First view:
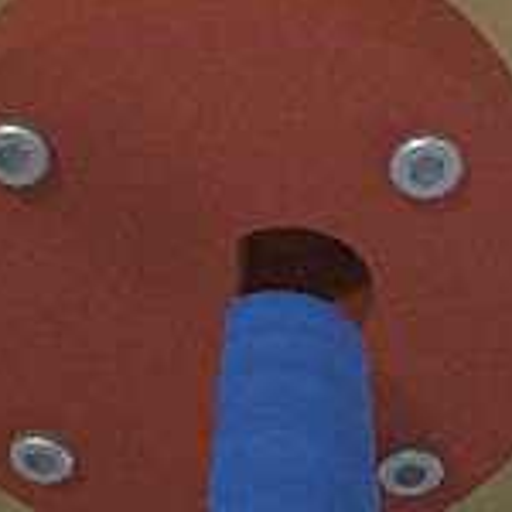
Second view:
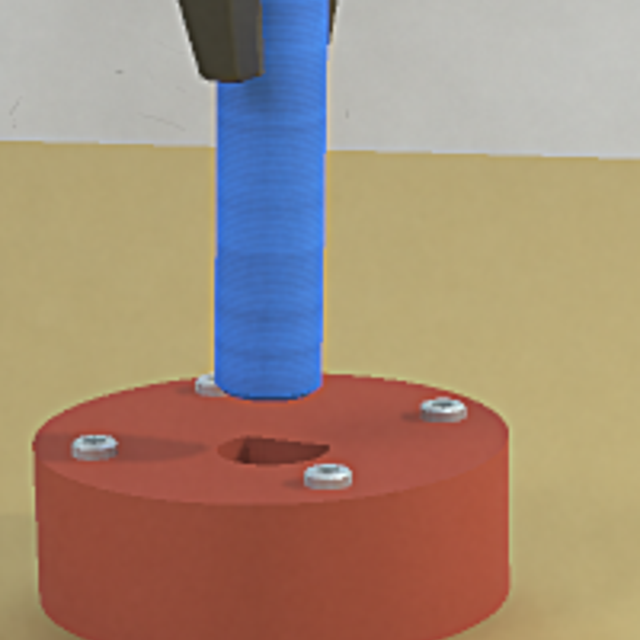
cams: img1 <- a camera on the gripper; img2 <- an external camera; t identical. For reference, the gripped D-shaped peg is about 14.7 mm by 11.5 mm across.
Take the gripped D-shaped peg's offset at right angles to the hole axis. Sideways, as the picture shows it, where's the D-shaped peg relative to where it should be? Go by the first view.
Too far left
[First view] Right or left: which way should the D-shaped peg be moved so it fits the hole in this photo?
right
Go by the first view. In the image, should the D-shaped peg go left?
No
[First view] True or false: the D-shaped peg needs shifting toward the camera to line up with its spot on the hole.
True
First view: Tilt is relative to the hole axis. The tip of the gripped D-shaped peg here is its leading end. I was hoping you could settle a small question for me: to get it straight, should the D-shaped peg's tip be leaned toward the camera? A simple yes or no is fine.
Yes
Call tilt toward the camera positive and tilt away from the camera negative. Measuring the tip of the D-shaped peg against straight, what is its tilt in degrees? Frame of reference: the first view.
-3°
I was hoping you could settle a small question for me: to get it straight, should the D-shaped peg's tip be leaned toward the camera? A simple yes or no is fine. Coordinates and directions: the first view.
Yes
